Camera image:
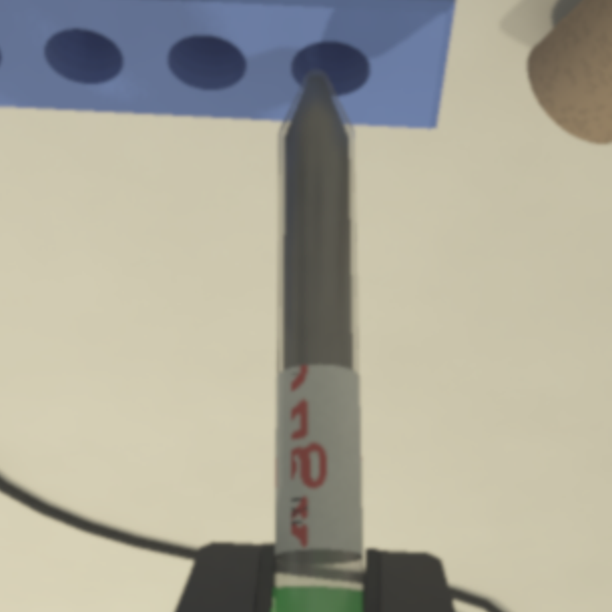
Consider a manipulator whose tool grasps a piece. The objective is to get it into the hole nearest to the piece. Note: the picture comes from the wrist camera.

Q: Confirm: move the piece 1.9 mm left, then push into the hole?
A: Not yet. That move goes the wrong way. Tilt the piece's back end 3° left and 12° towards the camera, pivoting on its tip. Move the piece 1.9 mm right. Then push it straight in.
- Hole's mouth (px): [330, 69]
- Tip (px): [316, 74]
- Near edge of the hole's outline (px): [332, 41]
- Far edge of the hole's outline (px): [328, 96]
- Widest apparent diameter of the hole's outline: 80 px
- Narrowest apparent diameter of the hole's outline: 55 px
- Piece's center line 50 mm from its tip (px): [318, 438]
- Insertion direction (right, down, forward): [0.06, -0.80, 0.59]
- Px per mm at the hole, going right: 7.4
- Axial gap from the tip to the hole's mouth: 1.5 mm
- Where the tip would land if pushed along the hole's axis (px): [316, 66]
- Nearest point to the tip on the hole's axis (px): [330, 77]
